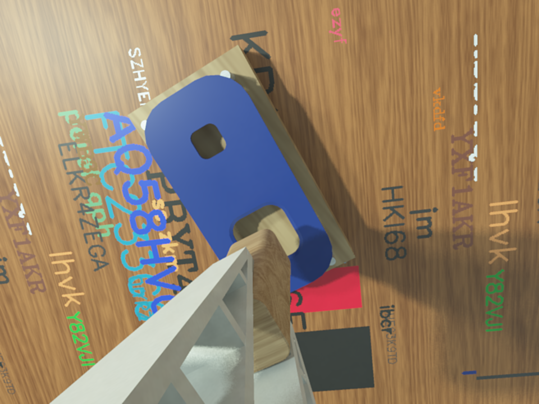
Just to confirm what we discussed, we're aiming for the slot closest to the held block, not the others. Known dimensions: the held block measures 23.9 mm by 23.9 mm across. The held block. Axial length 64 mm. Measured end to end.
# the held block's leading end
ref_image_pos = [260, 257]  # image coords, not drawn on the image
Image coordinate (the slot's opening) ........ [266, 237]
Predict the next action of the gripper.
It's lined up and straight, so slide it straight in.
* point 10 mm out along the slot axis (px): [264, 244]
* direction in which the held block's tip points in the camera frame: [0.06, -0.26, 0.96]
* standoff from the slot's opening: 25.1 mm
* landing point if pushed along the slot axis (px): [263, 238]
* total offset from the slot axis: 1.3 mm
